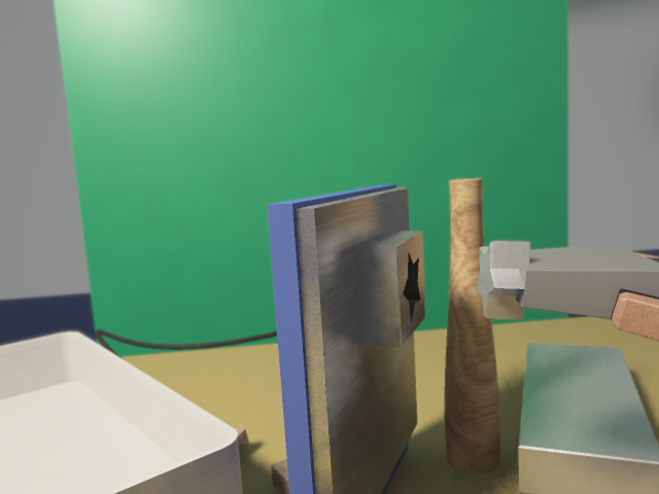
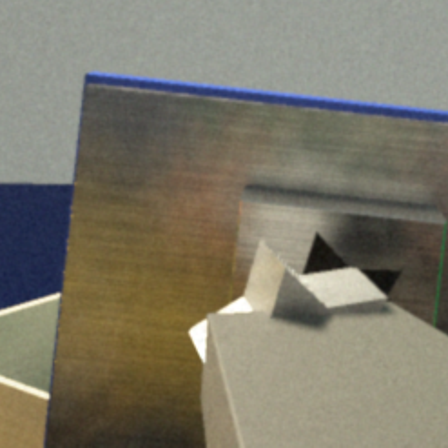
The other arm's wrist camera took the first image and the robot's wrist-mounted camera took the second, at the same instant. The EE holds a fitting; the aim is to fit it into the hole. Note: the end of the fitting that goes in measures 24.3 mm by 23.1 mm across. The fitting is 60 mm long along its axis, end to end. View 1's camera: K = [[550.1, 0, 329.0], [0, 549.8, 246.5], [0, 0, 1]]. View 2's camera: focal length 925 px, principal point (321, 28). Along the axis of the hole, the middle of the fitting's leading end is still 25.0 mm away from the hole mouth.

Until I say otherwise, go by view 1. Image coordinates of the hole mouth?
(412, 285)
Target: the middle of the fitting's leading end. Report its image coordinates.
(484, 276)
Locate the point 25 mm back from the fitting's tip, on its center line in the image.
(566, 279)
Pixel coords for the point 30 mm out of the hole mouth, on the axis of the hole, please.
(504, 287)
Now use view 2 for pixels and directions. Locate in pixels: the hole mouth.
(332, 310)
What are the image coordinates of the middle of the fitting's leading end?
(279, 321)
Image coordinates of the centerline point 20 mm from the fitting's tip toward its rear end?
(331, 393)
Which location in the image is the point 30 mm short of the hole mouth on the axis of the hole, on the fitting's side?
(339, 379)
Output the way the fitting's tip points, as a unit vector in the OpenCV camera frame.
[-0.35, -0.13, 0.93]
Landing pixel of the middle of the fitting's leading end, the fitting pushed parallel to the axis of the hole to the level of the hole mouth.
(283, 273)
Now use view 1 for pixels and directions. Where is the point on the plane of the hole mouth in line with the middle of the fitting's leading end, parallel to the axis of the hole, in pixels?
(405, 275)
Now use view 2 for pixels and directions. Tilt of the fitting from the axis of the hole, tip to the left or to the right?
Left
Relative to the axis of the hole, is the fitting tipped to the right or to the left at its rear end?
Right
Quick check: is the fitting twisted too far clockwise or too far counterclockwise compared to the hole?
counterclockwise
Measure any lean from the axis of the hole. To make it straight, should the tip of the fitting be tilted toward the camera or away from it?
The tip should be tilted 8° away from the camera.
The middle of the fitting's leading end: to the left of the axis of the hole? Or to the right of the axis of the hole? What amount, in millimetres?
8.0 mm left
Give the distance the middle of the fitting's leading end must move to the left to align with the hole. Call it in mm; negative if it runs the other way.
-8.0
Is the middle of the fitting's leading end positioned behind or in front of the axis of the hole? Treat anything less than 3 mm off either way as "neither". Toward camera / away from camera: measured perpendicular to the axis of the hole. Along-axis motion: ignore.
In front
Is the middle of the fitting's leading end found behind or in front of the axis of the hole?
In front
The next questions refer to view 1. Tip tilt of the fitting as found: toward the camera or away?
As found, the tip is tilted 21° toward the camera.
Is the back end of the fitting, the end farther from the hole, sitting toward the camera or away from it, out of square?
Away from it
